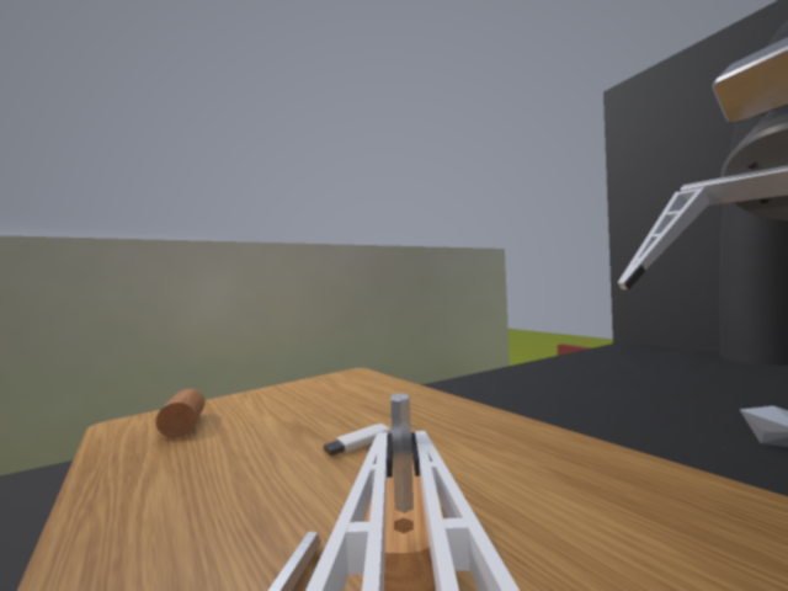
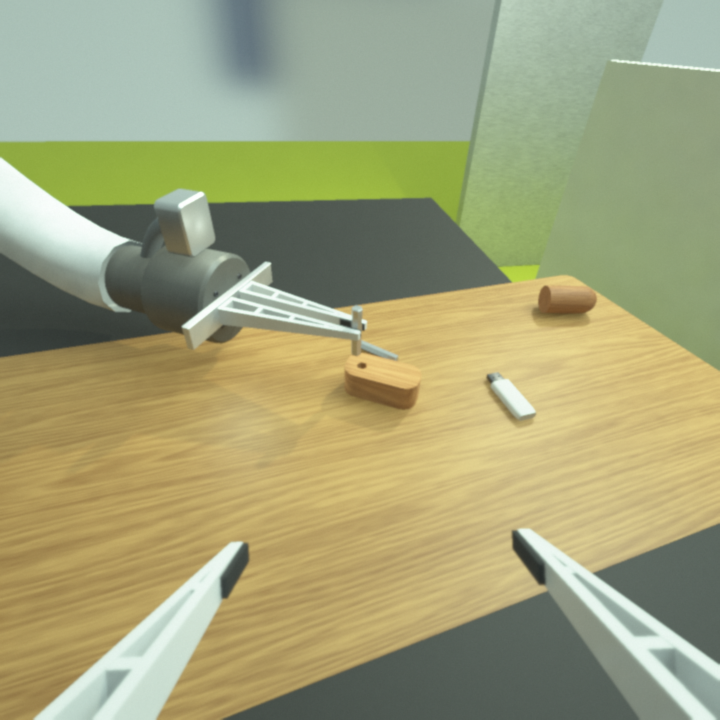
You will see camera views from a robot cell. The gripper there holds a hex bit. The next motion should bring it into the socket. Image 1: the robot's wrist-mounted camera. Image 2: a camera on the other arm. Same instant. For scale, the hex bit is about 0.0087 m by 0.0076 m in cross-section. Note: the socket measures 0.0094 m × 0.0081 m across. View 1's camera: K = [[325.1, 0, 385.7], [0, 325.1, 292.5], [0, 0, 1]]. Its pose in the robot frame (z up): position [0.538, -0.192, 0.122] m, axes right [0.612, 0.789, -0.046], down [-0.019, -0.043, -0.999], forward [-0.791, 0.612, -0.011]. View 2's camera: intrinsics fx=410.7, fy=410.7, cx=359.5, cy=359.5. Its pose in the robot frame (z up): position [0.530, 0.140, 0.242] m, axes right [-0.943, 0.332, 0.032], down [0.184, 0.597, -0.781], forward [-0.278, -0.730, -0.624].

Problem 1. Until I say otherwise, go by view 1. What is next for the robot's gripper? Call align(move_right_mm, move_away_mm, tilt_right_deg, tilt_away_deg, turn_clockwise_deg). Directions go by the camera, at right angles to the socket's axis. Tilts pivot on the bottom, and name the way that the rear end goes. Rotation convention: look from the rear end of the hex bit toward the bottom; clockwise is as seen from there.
align(-0.5, 5.5, -1, 0, 1)
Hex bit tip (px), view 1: (404, 506)
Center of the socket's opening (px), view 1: (403, 525)
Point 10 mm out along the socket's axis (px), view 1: (402, 501)
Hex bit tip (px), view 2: (355, 353)
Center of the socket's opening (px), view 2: (361, 365)
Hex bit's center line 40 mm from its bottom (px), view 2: (357, 312)
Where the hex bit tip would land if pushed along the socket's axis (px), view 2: (355, 364)
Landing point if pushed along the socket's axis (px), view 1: (405, 535)
